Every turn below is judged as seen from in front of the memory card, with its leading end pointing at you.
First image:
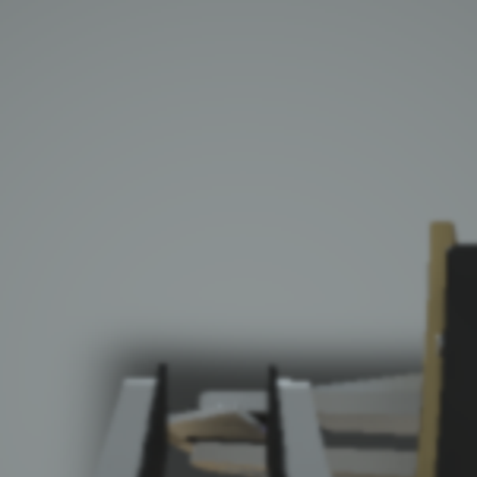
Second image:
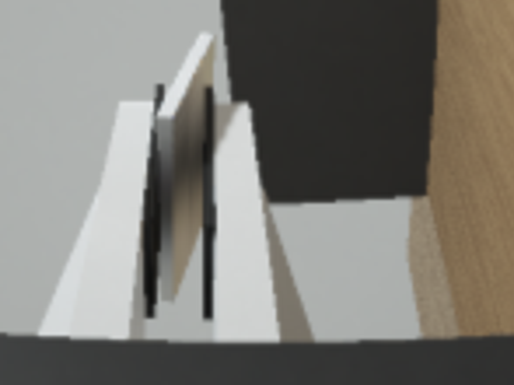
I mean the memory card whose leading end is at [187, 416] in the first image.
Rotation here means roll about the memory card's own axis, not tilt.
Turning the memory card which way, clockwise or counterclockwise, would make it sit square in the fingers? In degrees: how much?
clockwise, 13 degrees
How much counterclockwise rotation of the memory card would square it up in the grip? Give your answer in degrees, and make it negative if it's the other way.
-13
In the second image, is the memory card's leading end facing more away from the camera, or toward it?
away
